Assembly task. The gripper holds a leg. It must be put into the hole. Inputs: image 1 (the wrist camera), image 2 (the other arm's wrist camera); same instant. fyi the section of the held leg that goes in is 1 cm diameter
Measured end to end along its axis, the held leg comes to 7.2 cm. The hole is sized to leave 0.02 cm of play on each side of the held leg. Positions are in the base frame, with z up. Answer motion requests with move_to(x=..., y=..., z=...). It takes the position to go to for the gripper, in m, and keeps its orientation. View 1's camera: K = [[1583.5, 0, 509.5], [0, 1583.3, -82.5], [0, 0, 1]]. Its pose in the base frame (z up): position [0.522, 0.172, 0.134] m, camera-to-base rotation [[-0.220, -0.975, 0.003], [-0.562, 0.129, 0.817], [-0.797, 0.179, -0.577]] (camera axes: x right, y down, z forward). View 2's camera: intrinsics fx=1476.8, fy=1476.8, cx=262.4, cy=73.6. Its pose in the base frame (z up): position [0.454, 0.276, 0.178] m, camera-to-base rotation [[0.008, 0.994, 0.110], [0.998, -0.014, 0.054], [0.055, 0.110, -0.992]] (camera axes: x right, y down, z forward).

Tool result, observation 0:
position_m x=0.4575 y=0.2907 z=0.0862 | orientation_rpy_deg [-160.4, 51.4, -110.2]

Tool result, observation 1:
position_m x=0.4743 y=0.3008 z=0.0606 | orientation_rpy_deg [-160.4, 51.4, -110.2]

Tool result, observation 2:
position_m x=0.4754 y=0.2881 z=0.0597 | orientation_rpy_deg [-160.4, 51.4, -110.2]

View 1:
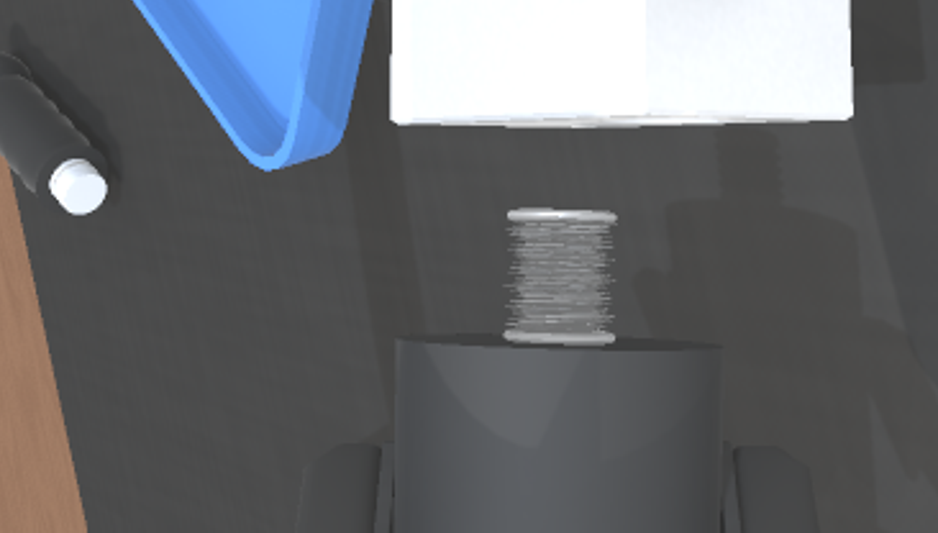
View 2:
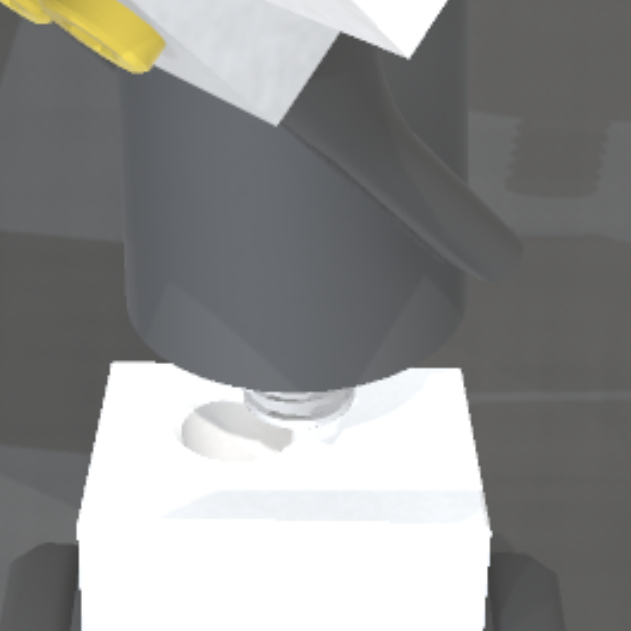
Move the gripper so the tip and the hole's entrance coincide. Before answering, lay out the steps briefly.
Now at x=0.4754 y=0.2881 z=0.0597
Move by x=0.0055 y=-0.0050 z=-0.0095
x: 0.4754 + 0.0055 = 0.4809
y: 0.2881 - 0.0050 = 0.2831
z: 0.0597 - 0.0095 = 0.0502
=> move_to(x=0.4809, y=0.2831, z=0.0502)
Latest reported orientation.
[-160.4, 51.4, -110.2]
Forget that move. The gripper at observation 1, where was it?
x=0.4743 y=0.3008 z=0.0606
